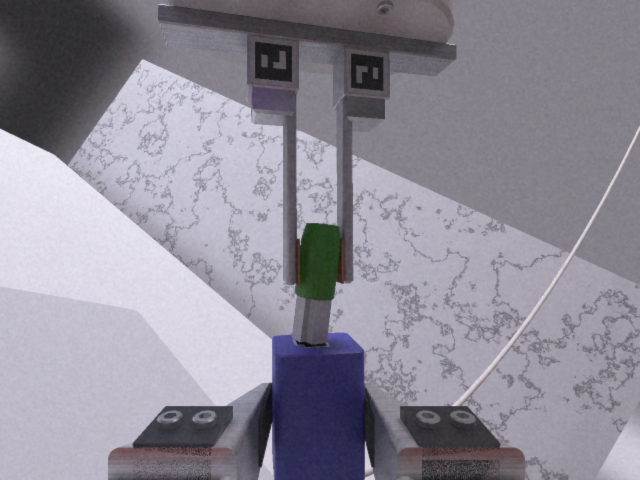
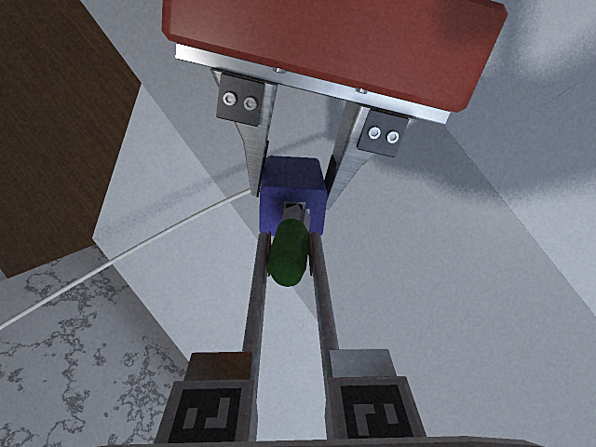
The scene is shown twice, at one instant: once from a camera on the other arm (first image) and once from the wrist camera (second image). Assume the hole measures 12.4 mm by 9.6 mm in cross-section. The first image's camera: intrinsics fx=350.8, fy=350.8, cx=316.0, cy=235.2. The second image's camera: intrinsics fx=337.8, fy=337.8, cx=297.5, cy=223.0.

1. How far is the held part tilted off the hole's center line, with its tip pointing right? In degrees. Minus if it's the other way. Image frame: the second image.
7
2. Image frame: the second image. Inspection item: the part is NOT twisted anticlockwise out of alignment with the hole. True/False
False
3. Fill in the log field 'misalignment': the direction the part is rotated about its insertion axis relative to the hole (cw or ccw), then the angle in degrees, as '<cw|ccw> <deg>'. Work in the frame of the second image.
ccw 29
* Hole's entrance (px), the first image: [313, 341]
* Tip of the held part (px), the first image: [308, 339]
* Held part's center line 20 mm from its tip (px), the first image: [315, 282]
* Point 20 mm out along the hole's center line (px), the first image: [312, 284]
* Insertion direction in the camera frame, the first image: [0.00, 1.00, -0.02]
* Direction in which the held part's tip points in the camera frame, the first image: [-0.12, 0.99, -0.04]
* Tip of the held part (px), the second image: [297, 217]
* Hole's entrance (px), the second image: [293, 216]
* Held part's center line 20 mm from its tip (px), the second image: [292, 240]
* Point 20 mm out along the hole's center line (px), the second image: [294, 240]
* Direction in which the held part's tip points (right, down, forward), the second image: [0.10, -0.48, 0.87]
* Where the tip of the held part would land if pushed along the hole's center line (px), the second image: [297, 216]
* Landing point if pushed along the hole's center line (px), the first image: [308, 341]
